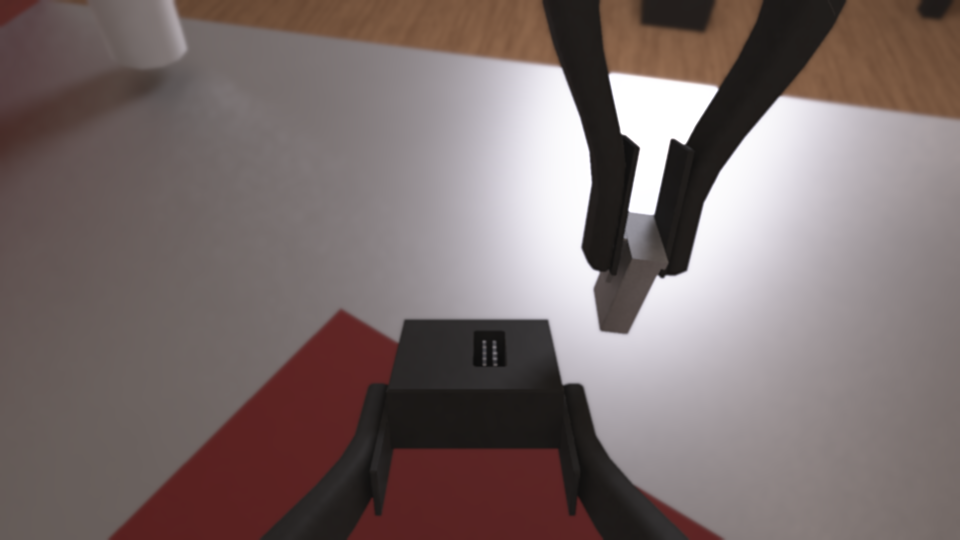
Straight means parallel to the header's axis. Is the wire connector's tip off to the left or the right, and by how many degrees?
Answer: The left, 11°
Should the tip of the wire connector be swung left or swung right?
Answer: It should be swung right.
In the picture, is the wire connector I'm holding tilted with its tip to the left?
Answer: Yes
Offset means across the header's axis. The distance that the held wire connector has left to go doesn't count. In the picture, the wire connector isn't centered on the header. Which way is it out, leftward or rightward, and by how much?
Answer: Rightward, 29 mm
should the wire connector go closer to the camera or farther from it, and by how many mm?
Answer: closer to the camera, 17 mm
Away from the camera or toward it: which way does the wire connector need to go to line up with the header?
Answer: toward
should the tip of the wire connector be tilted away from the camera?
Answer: no
